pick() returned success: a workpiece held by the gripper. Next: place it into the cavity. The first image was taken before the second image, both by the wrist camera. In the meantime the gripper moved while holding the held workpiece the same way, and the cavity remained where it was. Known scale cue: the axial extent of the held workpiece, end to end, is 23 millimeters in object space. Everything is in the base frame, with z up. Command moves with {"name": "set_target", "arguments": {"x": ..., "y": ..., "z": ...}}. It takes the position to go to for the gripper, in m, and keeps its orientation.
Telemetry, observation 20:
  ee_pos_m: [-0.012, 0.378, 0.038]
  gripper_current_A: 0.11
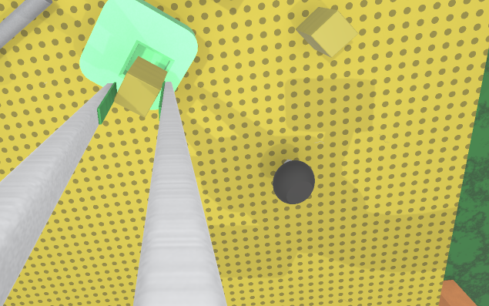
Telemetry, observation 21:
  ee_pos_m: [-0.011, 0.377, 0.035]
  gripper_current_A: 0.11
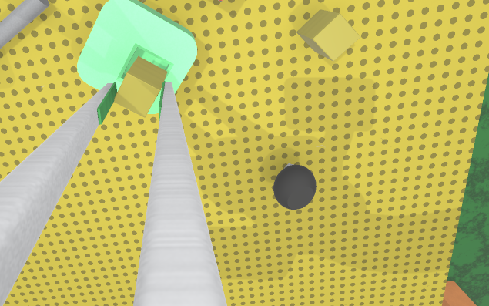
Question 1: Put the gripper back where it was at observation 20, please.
{"name": "set_target", "arguments": {"x": -0.012, "y": 0.378, "z": 0.038}}
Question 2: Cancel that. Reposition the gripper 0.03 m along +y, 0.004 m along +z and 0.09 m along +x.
{"name": "set_target", "arguments": {"x": 0.079, "y": 0.407, "z": 0.039}}
